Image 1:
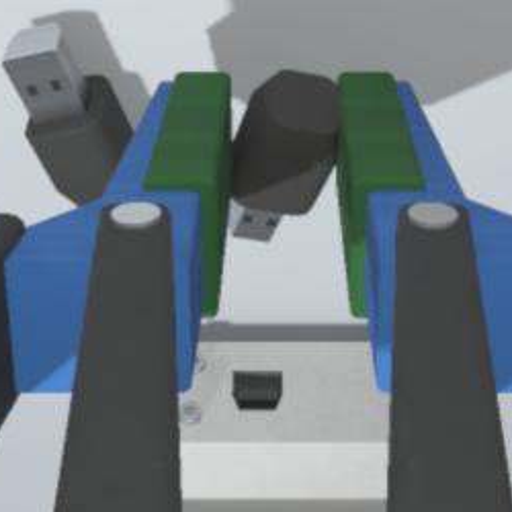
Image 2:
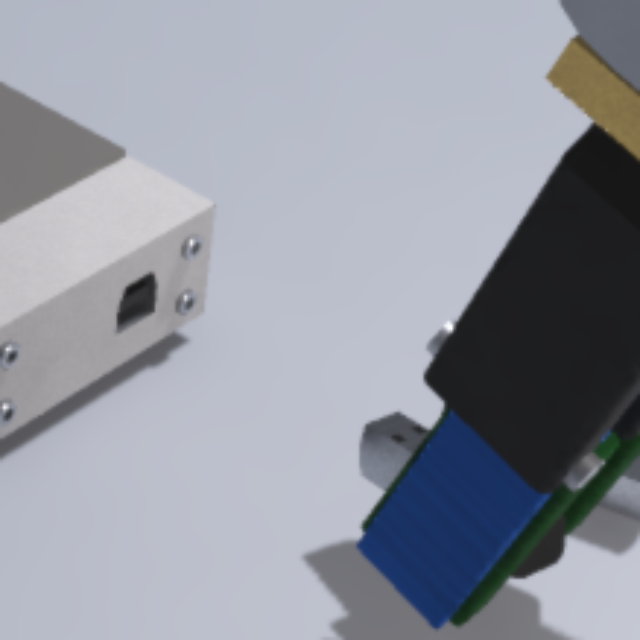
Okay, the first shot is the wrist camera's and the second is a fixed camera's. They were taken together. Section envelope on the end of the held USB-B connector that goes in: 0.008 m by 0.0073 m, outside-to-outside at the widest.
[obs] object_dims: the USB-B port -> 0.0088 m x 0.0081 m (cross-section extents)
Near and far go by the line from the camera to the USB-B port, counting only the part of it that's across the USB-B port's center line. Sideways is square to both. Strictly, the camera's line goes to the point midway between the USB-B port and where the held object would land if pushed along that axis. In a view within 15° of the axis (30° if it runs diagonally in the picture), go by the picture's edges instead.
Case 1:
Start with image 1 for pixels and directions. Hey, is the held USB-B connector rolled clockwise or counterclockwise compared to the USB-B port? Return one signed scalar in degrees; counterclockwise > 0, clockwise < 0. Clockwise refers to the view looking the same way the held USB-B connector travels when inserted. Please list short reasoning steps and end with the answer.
Across its tip, its midline runs from (224, 214) to (277, 223)
Matched to the USB-B port, that would run from (224, 214) to (277, 223)
So it's rolled about 0°
Final answer: 0
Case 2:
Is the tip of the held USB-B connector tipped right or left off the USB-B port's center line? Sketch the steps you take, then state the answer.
Tip at (251, 219)
20 mm back along its center line: (286, 143)
If it were straight, that would be at (248, 115)
The difference has a component of 37.2 px right
At about 7.47 px/mm, that's 37.2 / 7.47 = 5.0 mm
Its rear end leans asin(5.0 / 20) = 14° that way, so its tip points left
Final answer: left
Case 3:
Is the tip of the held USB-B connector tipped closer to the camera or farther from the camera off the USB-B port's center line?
farther
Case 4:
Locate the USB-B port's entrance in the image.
(257, 390)
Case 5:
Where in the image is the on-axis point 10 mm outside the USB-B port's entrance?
(256, 354)
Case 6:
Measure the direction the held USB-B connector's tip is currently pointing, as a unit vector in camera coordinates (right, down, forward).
[-0.26, 0.60, 0.76]
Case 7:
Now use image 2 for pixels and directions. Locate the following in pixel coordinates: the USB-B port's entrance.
(137, 301)
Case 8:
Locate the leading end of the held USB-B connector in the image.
(381, 440)
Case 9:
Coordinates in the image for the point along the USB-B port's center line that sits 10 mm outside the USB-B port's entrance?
(189, 332)
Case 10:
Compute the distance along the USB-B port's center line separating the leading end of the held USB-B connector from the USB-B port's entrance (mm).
43.4
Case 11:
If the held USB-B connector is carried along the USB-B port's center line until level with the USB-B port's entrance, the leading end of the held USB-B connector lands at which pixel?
(138, 296)
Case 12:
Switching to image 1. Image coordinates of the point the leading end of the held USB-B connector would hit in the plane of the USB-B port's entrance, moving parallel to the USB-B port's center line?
(256, 394)
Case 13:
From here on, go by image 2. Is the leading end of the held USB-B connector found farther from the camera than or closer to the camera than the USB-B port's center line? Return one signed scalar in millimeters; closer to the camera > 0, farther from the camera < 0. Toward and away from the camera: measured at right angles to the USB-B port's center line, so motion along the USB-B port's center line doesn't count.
0.4
